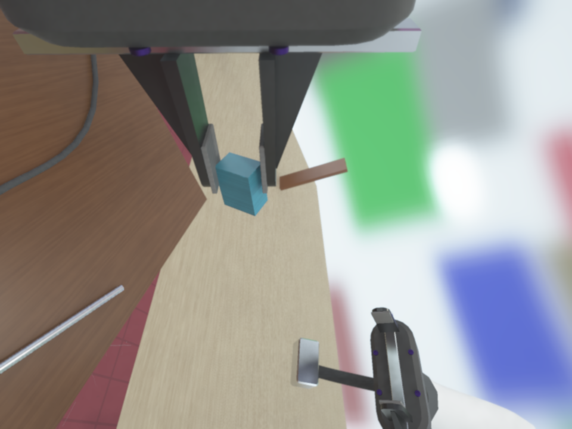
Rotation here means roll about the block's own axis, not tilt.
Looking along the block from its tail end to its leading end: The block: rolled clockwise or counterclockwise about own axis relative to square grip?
Clockwise
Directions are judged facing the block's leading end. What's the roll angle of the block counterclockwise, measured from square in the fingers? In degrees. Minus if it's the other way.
28
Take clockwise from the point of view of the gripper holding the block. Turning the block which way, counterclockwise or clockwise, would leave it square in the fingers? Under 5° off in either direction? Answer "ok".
Counterclockwise
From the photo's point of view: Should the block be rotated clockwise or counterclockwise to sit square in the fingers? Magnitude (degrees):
28° counterclockwise
